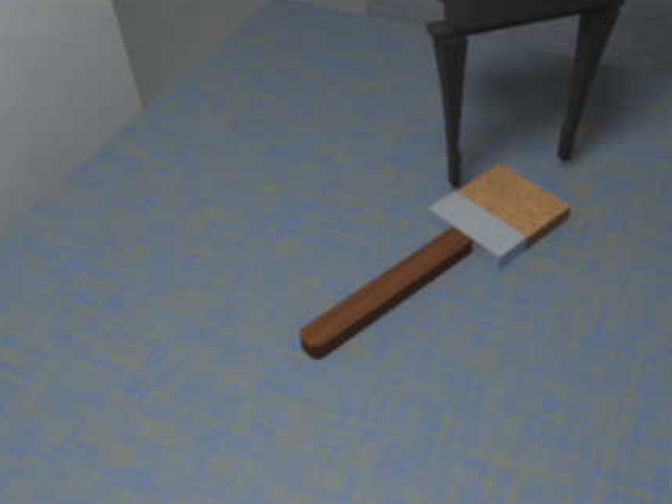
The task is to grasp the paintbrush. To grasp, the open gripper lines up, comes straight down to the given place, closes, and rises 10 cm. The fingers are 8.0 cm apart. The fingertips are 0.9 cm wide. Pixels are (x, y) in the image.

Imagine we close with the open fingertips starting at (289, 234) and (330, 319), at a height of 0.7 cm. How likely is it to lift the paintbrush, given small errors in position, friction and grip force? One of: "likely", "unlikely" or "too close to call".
unlikely
